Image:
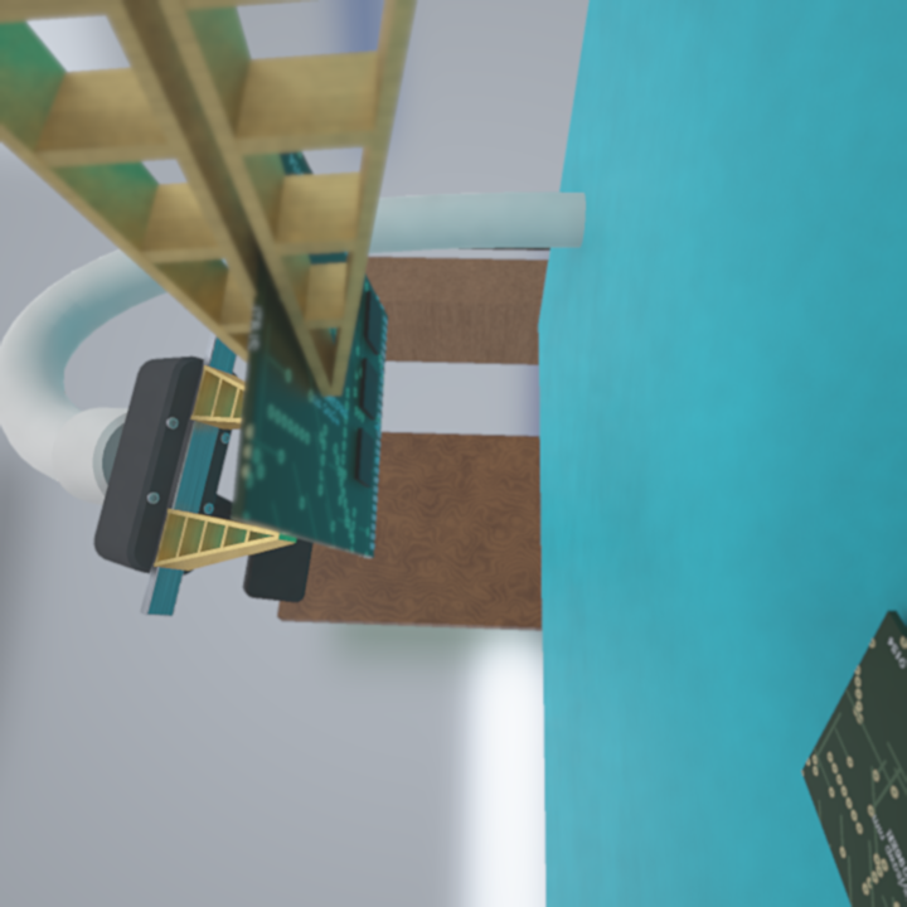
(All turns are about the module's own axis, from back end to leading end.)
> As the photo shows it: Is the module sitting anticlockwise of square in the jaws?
no
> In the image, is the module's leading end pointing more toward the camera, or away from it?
away
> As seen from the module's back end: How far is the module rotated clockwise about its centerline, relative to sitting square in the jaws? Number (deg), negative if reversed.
4.5
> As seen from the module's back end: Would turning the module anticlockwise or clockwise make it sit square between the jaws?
anticlockwise
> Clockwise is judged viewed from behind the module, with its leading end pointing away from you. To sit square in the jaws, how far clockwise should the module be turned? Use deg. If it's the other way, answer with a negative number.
-4.5
